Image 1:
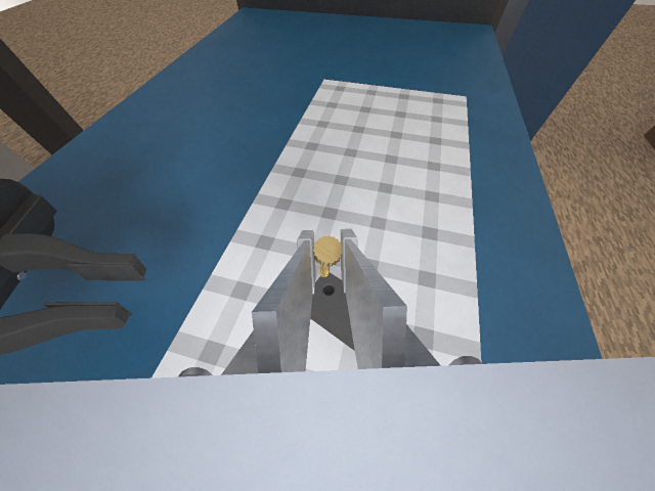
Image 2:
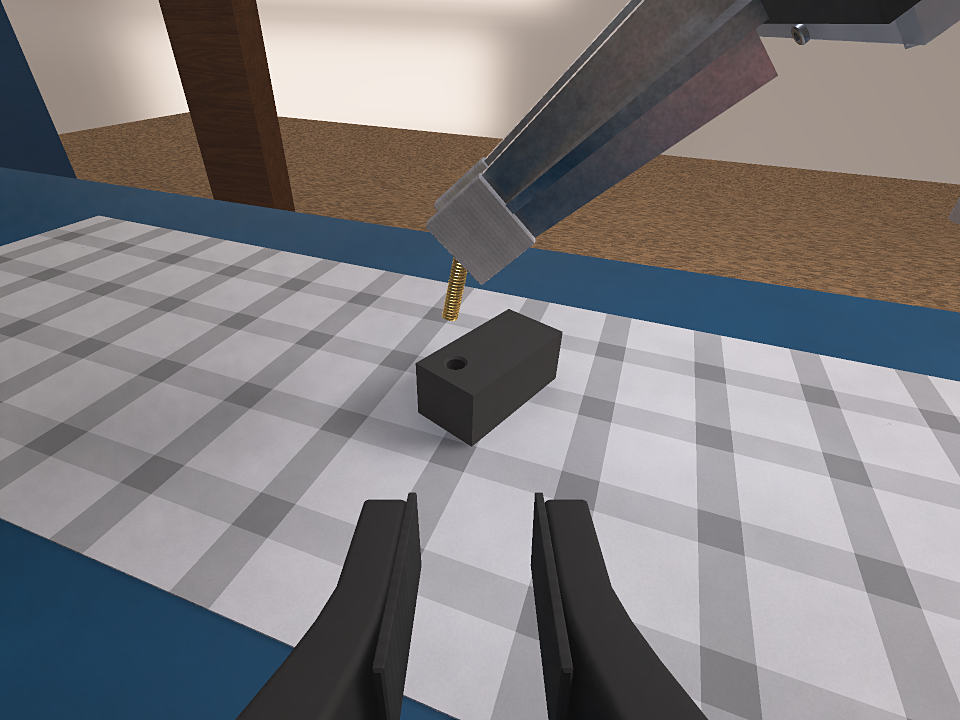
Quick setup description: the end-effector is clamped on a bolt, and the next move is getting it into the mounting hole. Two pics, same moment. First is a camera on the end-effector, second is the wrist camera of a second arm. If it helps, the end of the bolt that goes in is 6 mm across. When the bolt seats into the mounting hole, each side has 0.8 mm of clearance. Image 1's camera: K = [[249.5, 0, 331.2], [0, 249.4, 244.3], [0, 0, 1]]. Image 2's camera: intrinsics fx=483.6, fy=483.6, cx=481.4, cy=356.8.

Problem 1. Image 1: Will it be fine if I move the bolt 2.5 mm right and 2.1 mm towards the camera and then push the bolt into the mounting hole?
Not yet. Tilt the bolt's back end 4 degrees left and 10 degrees away from the camera, pivoting on its tip. Then make that move, and push it straight in.
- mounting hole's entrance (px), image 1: (328, 289)
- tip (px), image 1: (323, 273)
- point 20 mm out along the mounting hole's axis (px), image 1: (328, 277)
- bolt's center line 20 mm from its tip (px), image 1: (325, 262)
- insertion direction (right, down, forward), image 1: [0.00, 0.54, 0.84]
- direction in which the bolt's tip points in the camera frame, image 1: [-0.08, 0.39, 0.92]
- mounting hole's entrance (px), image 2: (455, 362)
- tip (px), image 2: (449, 317)
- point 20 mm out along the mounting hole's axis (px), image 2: (455, 318)
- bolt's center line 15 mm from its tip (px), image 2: (457, 279)
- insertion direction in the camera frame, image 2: [-0.04, 0.82, 0.57]
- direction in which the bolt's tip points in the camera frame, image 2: [-0.21, 0.84, 0.50]
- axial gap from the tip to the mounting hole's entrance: 21.9 mm
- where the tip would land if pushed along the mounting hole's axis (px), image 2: (449, 366)
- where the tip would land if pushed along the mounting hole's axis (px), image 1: (324, 286)
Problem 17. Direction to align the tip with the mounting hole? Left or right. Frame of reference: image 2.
right
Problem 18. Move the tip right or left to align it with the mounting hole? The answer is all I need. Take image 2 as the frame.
right
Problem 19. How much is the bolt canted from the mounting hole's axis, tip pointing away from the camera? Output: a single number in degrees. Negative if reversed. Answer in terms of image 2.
-4
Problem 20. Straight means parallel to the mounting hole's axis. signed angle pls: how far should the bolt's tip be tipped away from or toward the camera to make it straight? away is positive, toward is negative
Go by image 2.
+4°
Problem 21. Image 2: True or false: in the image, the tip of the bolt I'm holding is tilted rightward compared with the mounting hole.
False
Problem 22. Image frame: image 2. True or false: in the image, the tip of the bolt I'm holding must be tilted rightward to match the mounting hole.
True
